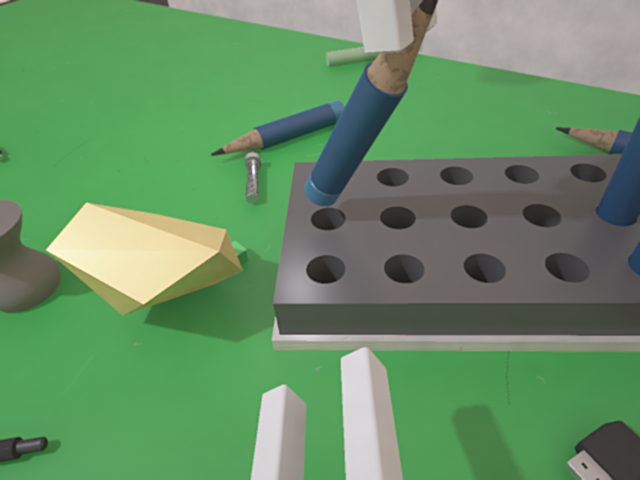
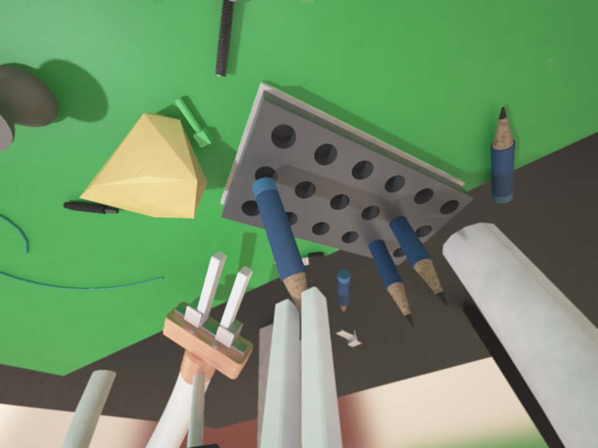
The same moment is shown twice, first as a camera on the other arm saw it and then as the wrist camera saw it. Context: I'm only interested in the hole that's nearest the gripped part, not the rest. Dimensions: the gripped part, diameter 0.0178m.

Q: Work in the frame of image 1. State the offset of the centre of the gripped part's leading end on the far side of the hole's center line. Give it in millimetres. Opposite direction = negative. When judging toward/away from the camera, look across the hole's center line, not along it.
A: 2.3
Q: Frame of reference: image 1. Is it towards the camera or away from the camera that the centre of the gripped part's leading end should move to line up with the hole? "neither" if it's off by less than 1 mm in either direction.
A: Towards
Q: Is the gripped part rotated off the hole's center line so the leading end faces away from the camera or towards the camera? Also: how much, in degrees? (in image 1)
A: 18 degrees away
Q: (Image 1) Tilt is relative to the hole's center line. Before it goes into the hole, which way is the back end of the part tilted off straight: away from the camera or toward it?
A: The back end is tilted 18° toward the camera.
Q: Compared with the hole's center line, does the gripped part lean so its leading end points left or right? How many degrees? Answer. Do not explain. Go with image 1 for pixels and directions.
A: 21 degrees left
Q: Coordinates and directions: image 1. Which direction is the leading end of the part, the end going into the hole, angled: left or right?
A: left
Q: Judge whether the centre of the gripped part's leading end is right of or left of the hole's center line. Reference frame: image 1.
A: Left
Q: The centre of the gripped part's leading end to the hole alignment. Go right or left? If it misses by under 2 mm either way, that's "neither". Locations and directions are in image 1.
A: Right
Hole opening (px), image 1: [328, 218]
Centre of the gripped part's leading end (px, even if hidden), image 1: [320, 192]
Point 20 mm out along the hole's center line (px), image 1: [326, 187]
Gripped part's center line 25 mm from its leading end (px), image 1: [338, 162]
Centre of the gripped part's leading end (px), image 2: [263, 183]
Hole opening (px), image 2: [266, 176]
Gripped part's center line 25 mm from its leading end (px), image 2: [272, 211]
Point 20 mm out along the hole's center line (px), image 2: [266, 190]
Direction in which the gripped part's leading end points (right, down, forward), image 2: [-0.32, -0.87, 0.36]
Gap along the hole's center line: 15.5 mm
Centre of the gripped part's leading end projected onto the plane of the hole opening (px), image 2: [263, 173]
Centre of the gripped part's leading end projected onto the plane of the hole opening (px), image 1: [322, 216]
